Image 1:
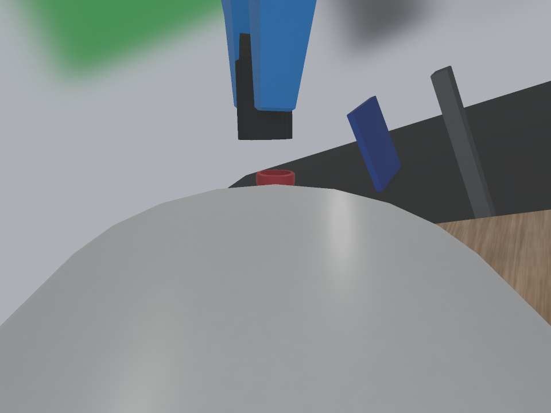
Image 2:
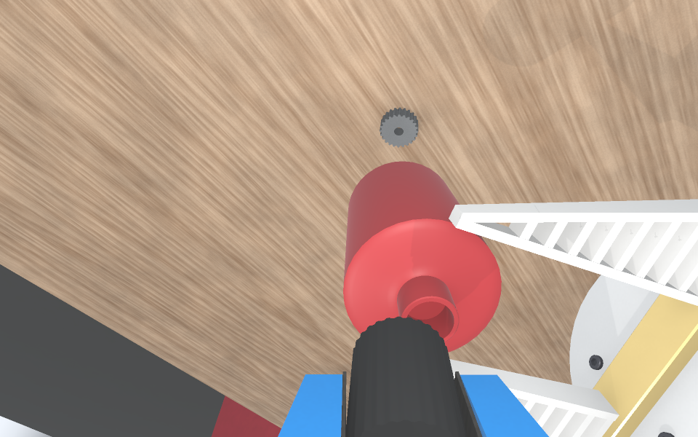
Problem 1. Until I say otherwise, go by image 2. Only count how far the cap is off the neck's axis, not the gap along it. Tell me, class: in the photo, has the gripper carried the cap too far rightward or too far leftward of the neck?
It has carried it too far leftward.
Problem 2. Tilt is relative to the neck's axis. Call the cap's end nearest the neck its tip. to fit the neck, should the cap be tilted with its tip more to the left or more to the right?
left
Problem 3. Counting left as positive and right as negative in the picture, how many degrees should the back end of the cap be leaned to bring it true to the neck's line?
-2.7°
